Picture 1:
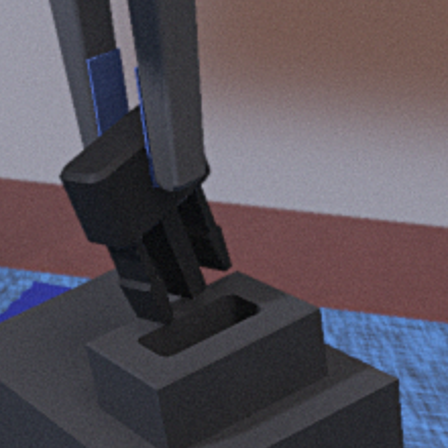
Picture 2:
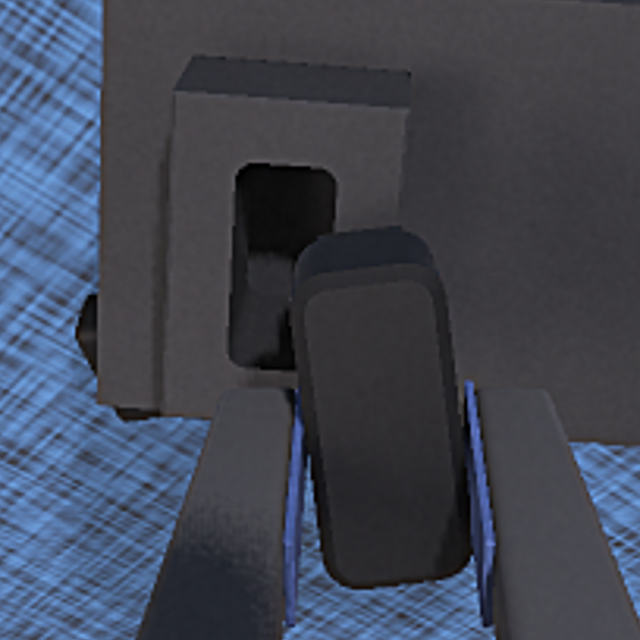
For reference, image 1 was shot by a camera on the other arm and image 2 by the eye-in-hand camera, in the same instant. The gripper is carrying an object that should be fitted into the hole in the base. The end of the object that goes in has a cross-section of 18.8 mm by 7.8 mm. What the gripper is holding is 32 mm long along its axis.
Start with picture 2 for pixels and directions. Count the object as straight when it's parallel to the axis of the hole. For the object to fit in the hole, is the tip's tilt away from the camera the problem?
Yes

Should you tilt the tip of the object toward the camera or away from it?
toward

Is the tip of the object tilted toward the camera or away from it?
away

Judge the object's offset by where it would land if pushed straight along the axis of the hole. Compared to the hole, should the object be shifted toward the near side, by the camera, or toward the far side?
Toward the near side, 3 mm.

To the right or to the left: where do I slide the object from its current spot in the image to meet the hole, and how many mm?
To the left, 9 mm

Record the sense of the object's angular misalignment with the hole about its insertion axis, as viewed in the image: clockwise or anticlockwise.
anticlockwise

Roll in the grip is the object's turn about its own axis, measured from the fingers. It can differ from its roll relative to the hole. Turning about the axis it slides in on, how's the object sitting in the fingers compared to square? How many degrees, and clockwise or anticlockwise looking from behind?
6.9 degrees anticlockwise
